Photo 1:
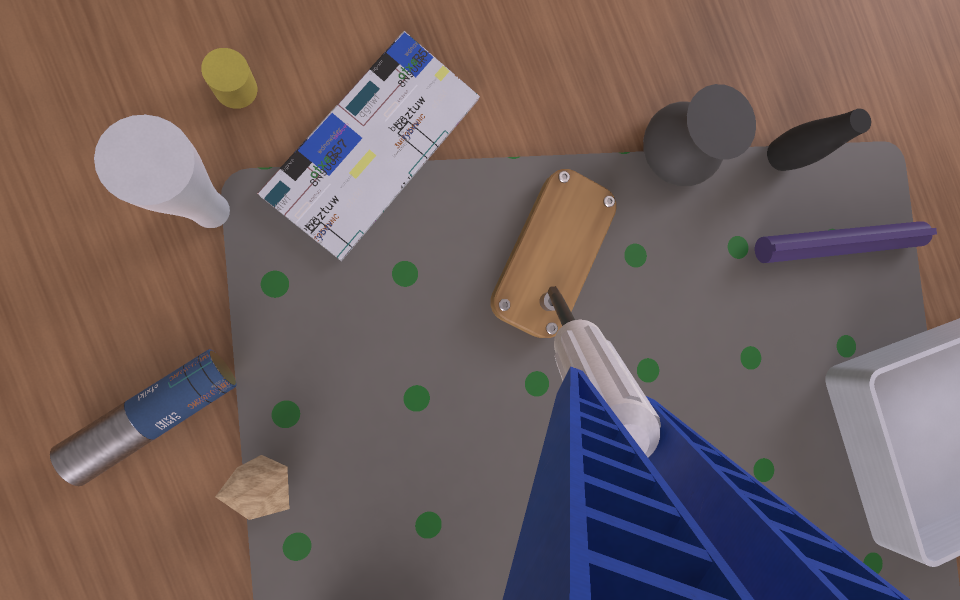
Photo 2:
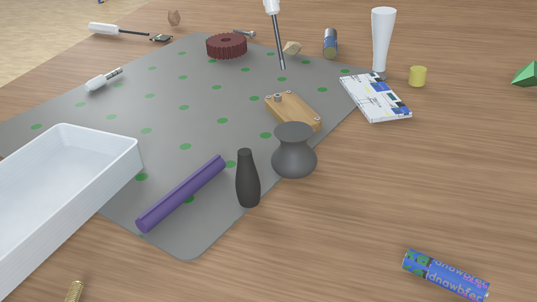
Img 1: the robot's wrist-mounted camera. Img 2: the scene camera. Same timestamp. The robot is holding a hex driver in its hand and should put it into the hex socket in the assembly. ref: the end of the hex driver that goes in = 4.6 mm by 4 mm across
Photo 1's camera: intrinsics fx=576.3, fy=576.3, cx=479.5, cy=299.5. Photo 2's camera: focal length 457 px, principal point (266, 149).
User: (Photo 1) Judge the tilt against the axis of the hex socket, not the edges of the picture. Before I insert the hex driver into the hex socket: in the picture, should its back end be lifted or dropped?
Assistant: Lifted
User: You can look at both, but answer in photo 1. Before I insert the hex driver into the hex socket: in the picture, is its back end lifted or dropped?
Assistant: Dropped
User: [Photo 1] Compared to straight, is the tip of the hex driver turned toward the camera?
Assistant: No
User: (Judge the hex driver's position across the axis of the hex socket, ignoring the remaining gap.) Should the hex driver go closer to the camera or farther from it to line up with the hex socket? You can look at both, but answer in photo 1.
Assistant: Farther
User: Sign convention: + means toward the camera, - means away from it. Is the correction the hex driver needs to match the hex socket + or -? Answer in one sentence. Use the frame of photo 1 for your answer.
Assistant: The correction is -.
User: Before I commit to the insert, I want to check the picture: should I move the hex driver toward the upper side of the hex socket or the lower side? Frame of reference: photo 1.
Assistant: Move it toward the lower side in the picture.
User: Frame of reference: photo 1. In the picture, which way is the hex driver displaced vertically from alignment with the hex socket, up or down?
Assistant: Up
